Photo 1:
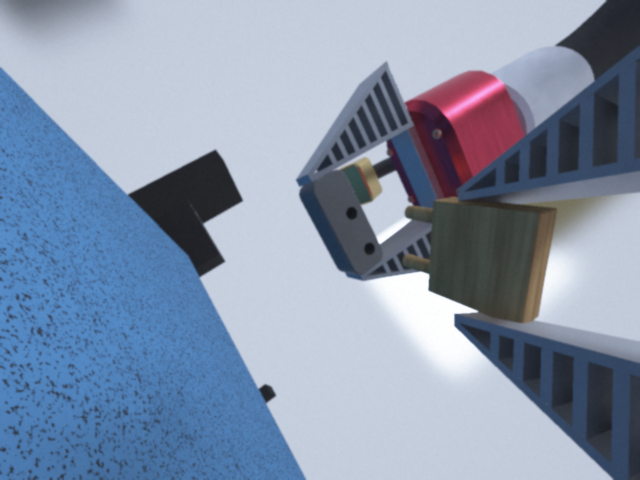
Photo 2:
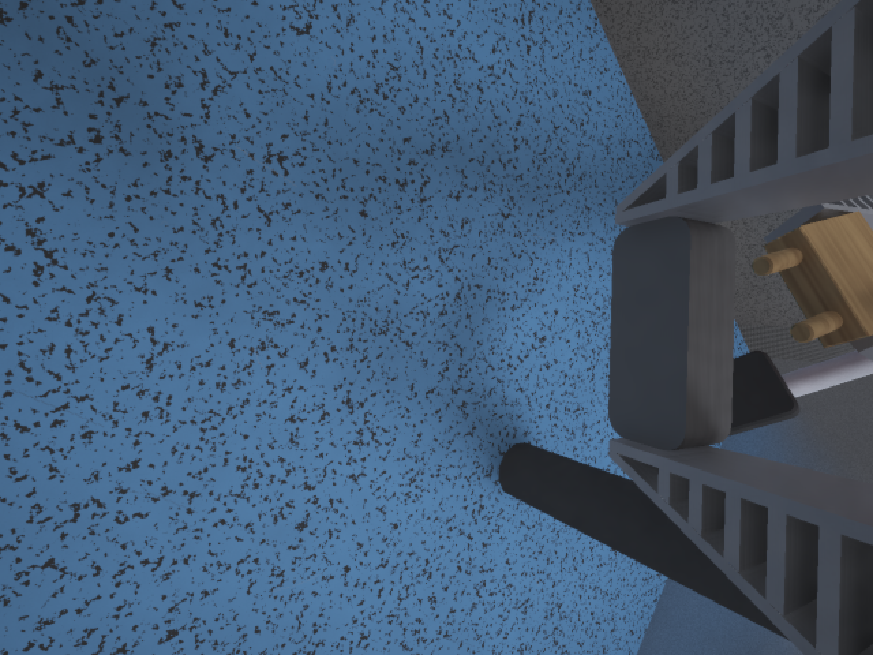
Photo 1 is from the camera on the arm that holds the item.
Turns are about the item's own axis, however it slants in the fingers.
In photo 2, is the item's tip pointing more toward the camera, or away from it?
Toward
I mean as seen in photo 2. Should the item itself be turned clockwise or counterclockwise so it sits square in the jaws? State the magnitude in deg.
Counterclockwise, 14°
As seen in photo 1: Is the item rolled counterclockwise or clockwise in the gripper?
Counterclockwise
